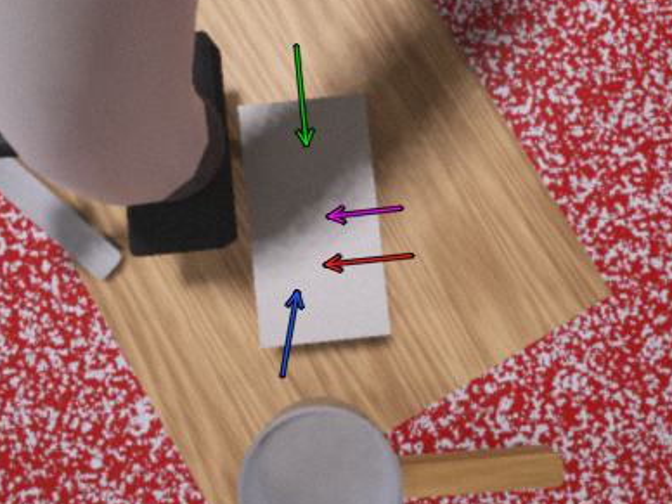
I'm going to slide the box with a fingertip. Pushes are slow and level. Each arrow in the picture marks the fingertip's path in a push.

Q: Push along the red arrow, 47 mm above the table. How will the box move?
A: It slides, and turns clockwise by about 25° (seen from above).
